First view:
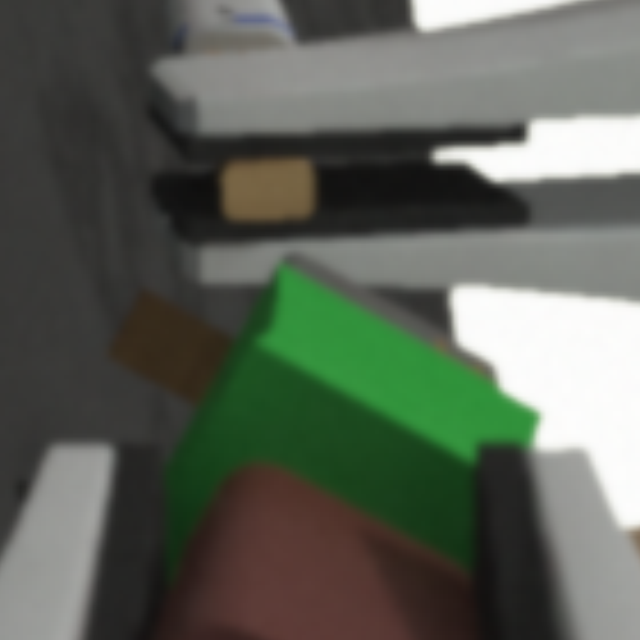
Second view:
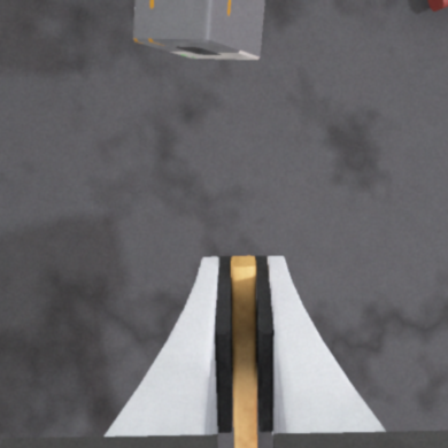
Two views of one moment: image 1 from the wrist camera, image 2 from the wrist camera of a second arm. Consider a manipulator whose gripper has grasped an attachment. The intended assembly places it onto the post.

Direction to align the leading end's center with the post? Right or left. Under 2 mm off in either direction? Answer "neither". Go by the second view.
Right
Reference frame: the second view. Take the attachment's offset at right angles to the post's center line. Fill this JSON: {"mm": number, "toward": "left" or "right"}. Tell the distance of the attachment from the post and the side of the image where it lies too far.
{"mm": 5.3, "toward": "left"}
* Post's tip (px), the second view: [243, 261]
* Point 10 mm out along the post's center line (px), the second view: [242, 190]
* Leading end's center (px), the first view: [348, 393]
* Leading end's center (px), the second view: [198, 51]
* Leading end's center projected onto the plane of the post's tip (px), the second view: [205, 267]
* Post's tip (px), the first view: [268, 192]
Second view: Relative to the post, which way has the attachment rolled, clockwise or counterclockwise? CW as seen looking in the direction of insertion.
Clockwise
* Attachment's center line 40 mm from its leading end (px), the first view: [329, 579]
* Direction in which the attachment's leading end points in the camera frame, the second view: [-0.09, 0.98, 0.19]
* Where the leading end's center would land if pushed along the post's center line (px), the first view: [311, 271]
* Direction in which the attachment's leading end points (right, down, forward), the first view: [0.03, -0.22, 0.97]
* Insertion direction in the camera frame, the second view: [0.01, 0.96, 0.29]
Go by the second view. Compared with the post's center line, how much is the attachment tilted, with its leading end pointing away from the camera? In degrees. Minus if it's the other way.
-5.6
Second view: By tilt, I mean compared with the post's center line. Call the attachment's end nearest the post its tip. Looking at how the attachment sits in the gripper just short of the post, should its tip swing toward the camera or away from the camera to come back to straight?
Its tip should swing 5.6° away from the camera.
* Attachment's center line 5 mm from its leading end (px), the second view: [201, 8]
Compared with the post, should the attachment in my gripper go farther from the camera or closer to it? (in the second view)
It should go farther from the camera.
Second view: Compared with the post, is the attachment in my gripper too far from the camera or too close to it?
It's too close to the camera.
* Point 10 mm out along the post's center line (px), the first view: [277, 226]
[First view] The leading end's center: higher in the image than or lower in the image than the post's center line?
Lower
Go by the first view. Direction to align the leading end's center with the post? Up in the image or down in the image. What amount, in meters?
Up, 0.0052 m
